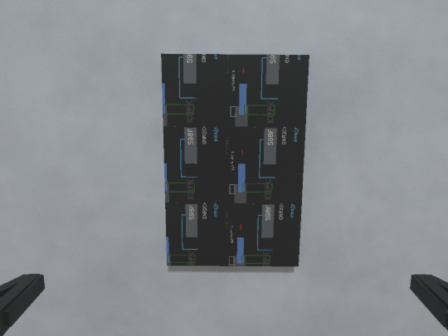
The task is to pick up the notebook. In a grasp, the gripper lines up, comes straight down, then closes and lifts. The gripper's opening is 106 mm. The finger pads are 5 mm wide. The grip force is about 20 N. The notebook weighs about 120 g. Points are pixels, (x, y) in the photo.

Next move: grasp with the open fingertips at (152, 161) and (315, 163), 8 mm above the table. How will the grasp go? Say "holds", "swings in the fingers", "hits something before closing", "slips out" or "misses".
holds
